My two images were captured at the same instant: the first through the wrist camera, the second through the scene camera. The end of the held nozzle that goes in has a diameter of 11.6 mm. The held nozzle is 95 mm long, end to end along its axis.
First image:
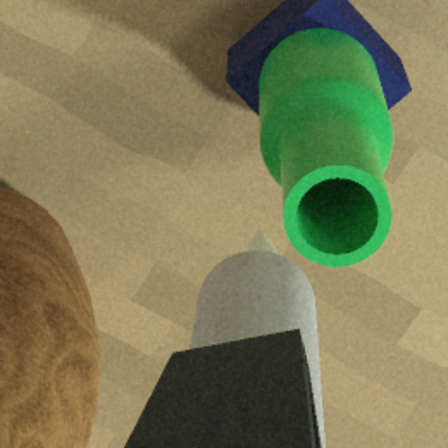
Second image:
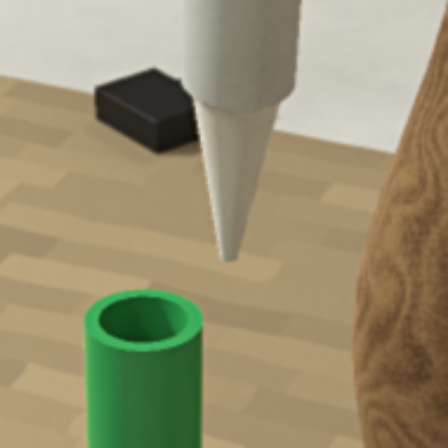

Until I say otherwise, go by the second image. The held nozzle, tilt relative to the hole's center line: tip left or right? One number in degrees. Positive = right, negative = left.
-2
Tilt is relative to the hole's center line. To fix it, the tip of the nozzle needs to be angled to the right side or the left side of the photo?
It needs to be angled to the right side.
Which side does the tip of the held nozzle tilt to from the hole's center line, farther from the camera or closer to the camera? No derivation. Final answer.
farther
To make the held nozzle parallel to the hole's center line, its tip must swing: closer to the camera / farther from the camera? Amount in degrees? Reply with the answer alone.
5 degrees closer
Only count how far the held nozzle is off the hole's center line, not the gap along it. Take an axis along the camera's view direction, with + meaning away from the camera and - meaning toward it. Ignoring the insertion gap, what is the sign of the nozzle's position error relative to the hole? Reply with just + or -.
+
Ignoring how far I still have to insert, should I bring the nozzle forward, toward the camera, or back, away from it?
I should bring it forward.
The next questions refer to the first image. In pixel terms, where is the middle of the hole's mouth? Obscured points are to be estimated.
(337, 216)
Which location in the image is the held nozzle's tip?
(259, 239)
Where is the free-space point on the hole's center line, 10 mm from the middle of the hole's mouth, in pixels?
(341, 243)
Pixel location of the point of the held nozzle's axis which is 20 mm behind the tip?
(257, 287)
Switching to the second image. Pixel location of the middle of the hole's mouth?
(143, 319)
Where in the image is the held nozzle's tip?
(229, 257)
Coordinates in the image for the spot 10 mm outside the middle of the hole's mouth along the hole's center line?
(143, 254)
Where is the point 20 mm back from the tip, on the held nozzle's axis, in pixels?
(235, 128)
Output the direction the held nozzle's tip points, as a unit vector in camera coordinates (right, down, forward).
[-0.09, 0.80, 0.59]
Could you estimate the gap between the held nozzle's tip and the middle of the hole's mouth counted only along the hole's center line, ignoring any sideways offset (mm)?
9
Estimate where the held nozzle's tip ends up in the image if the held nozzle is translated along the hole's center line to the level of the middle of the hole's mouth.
(228, 314)
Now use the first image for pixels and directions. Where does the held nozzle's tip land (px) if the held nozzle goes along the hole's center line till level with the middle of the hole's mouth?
(259, 216)
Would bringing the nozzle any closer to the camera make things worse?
Yes
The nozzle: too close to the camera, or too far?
Too close
